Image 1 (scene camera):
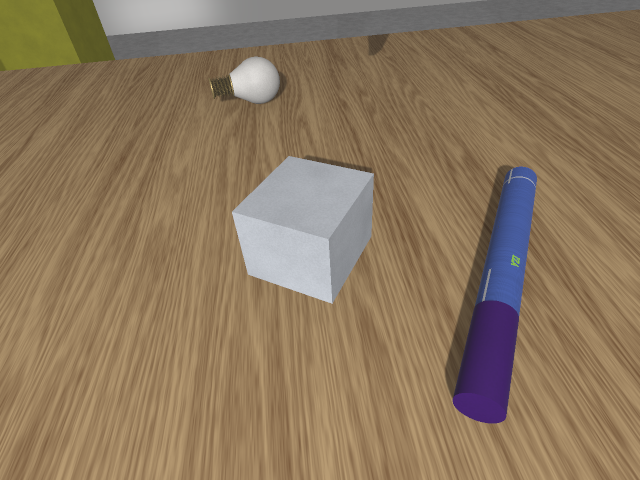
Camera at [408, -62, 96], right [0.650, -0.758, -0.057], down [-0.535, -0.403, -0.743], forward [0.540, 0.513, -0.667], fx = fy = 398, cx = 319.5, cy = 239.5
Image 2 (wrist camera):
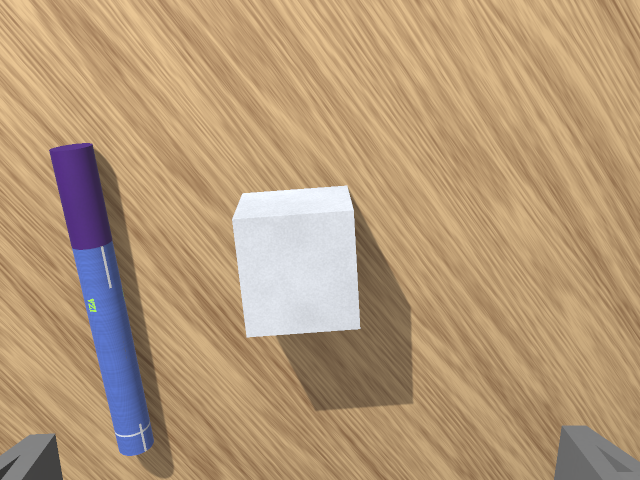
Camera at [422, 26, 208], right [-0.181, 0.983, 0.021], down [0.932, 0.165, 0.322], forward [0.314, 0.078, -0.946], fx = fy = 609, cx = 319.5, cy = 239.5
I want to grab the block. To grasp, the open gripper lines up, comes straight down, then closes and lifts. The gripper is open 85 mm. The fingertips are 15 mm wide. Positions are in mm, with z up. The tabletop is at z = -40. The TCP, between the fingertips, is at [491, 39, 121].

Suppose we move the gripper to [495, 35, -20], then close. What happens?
It's held firmly, and lifts cleanly.
